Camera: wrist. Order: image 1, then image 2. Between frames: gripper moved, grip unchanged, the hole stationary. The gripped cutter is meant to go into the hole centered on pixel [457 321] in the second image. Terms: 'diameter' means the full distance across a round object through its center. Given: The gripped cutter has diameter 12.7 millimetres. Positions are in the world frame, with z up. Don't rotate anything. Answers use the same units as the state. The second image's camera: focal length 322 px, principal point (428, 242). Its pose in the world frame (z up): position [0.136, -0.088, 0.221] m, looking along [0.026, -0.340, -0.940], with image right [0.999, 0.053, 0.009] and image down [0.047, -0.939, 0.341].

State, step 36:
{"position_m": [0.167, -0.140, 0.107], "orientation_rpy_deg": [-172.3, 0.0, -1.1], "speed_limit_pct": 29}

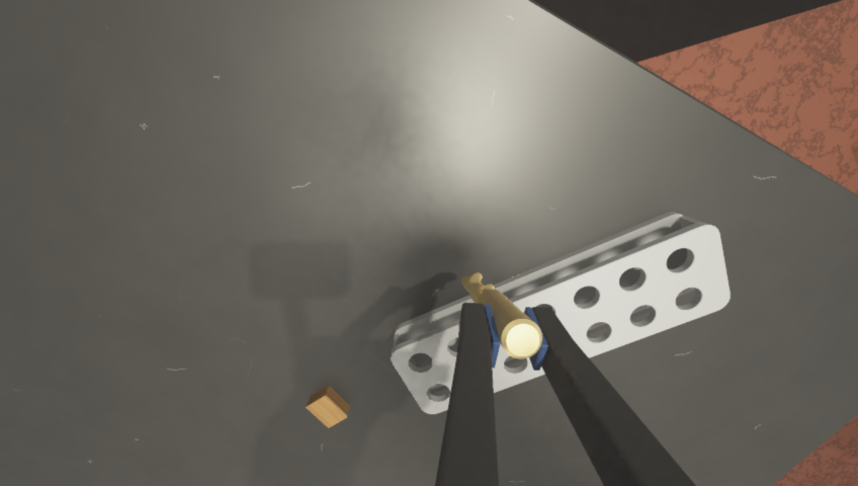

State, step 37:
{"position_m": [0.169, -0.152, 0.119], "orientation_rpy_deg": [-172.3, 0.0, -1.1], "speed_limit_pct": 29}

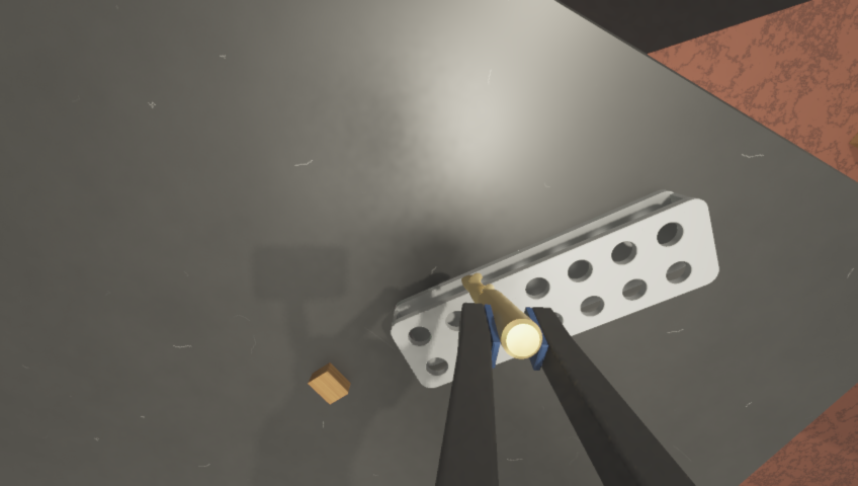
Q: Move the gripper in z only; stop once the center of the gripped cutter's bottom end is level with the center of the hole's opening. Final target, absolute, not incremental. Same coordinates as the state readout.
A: [0.169, -0.152, 0.105]
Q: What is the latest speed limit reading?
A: 29%
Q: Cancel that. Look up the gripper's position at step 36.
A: [0.167, -0.140, 0.107]
